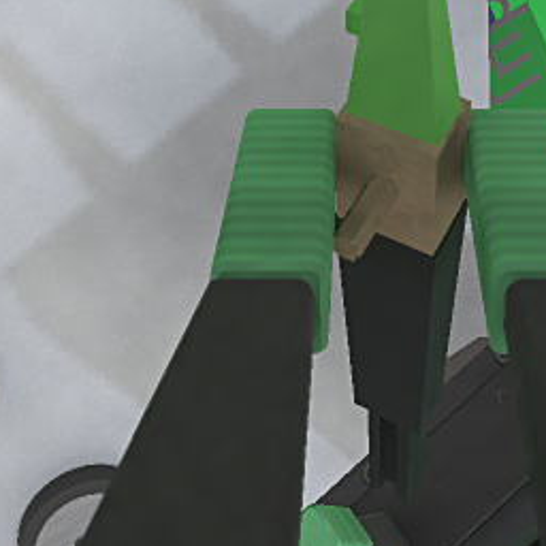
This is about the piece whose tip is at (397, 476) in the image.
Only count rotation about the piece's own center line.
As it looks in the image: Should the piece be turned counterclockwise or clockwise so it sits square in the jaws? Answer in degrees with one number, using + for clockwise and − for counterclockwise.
-27

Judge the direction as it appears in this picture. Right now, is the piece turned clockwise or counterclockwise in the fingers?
clockwise
